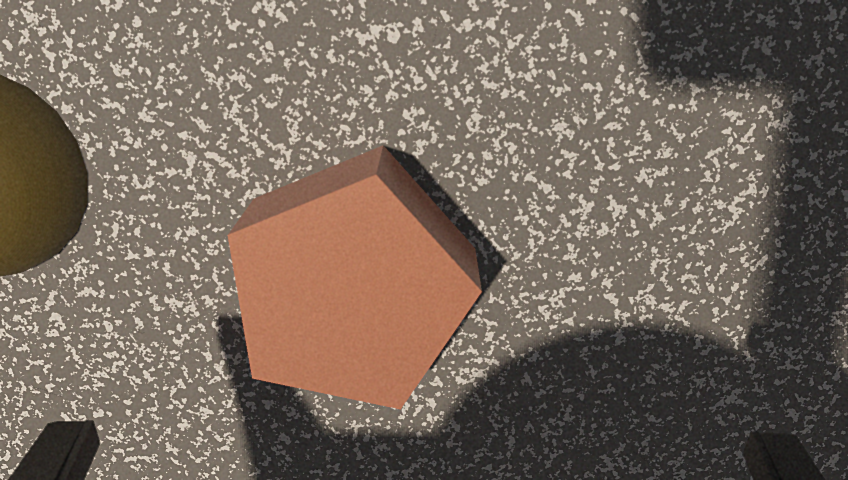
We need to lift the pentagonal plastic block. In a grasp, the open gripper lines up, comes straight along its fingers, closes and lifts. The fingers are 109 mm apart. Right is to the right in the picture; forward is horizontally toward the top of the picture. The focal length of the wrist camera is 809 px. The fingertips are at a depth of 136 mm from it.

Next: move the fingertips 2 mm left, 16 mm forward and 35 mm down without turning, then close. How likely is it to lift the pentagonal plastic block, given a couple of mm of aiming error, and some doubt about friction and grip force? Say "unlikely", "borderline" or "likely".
borderline

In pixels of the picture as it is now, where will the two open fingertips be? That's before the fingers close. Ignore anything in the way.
(144, 268) and (683, 277)

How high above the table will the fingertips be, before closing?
25 mm

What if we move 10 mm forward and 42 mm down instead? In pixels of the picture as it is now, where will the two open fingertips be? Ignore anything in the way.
(168, 279) and (679, 287)
